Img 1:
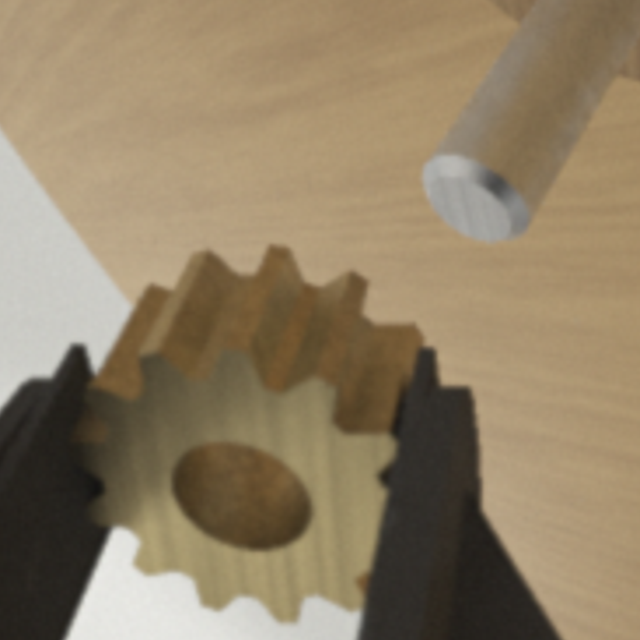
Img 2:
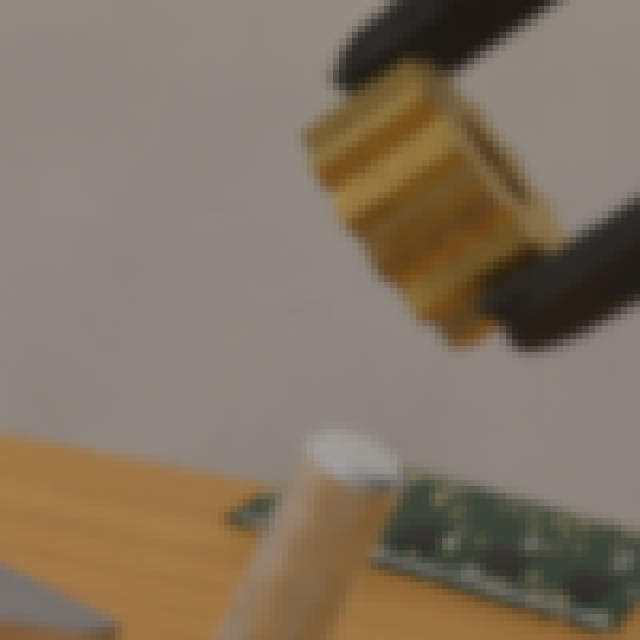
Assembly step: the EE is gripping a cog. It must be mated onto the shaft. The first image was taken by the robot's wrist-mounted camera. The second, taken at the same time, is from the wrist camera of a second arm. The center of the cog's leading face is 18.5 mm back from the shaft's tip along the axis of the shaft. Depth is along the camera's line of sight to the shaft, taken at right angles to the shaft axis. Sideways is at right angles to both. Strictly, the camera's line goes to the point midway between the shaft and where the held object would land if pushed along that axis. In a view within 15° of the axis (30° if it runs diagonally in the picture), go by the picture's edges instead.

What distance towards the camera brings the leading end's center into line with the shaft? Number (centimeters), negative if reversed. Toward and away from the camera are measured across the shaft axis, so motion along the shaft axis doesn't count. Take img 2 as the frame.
0.2
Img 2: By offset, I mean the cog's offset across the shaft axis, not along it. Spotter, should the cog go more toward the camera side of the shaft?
Yes
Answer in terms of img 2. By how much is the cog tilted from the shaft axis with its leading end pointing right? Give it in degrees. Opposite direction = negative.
-30
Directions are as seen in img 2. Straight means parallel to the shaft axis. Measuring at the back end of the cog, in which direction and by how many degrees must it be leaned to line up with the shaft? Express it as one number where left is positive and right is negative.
+30°
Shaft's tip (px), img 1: (468, 209)
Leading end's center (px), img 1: (279, 387)
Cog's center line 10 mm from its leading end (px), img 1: (246, 483)
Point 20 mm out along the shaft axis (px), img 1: (337, 425)
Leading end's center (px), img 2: (384, 237)
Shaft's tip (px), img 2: (360, 452)
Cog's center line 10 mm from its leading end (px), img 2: (481, 171)
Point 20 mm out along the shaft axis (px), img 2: (451, 258)
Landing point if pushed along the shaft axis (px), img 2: (303, 415)
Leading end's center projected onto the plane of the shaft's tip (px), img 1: (403, 198)
